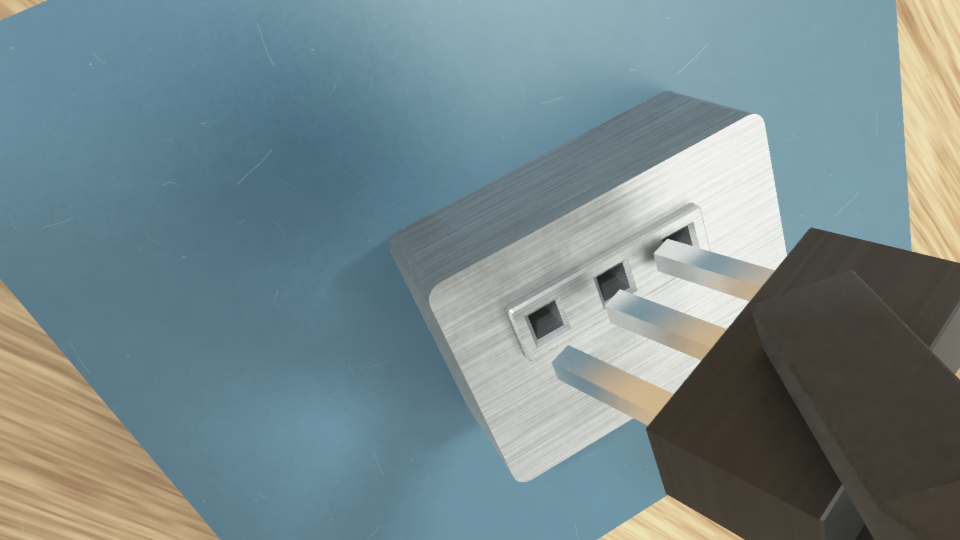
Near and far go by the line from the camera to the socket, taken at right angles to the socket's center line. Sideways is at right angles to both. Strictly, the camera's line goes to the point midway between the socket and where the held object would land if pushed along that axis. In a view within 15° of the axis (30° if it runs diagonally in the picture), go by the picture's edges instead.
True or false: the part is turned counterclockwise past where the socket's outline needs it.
True

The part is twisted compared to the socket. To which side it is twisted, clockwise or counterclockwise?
Counterclockwise

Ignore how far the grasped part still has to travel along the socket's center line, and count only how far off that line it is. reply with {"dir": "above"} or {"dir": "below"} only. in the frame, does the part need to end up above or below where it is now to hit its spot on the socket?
{"dir": "above"}

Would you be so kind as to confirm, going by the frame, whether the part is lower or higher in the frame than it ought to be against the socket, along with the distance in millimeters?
Lower, 2.6 mm

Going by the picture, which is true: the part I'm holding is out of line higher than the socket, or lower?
lower

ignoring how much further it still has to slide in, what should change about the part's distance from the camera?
make it farther

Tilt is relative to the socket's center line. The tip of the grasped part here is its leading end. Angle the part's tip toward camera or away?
away

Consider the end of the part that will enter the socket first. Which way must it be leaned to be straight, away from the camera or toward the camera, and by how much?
Away from the camera, 15°

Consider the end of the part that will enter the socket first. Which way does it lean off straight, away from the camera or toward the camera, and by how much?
Toward the camera, 15°

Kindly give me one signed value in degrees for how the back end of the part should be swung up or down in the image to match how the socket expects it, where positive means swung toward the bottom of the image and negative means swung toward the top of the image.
+14°

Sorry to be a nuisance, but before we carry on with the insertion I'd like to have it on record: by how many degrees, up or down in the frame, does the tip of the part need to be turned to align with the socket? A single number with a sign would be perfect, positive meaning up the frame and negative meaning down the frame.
+14°

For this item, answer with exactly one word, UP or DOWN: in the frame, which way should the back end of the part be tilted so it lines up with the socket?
DOWN
